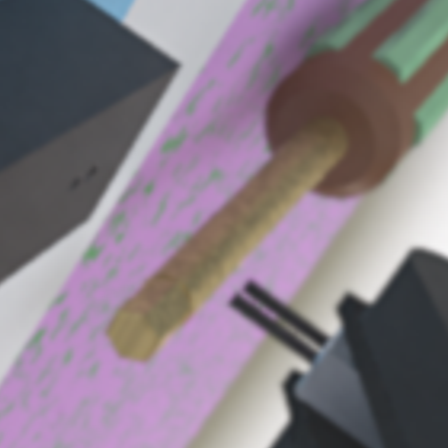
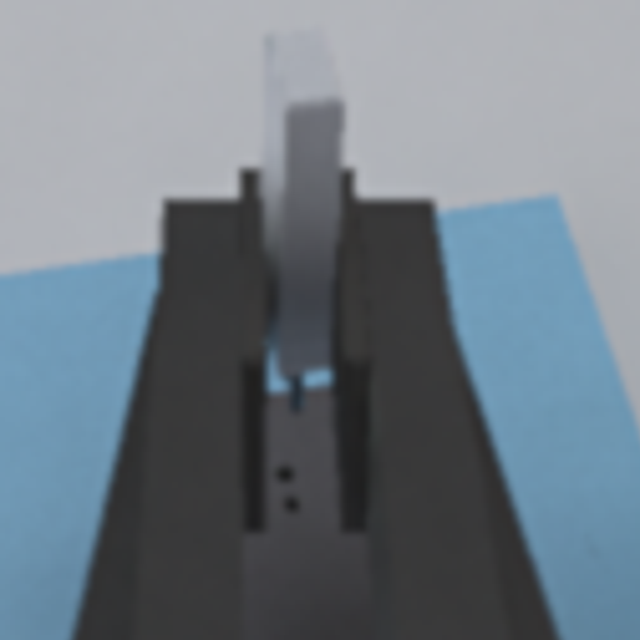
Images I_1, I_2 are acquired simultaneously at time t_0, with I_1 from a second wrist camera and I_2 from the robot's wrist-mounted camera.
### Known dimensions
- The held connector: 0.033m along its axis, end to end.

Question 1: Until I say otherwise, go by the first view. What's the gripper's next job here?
It's lined up and straight, so push it straight in.
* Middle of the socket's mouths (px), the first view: [83, 178]
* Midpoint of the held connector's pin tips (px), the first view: [238, 291]
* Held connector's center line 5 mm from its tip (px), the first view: [306, 340]
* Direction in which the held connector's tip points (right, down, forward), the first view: [-0.79, -0.57, 0.21]
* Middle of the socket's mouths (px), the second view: [288, 488]
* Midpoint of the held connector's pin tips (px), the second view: [292, 393]
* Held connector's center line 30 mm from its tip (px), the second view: [303, 100]
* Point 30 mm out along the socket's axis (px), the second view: [298, 223]
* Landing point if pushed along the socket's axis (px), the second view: [289, 489]
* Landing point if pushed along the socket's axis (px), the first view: [83, 178]
